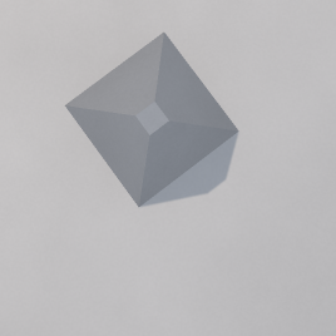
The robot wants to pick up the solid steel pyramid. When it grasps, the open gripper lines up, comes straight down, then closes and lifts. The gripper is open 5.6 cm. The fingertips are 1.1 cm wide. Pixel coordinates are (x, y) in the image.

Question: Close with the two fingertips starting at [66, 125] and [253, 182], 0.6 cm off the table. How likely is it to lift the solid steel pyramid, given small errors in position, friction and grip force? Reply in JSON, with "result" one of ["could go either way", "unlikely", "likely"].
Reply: {"result": "unlikely"}
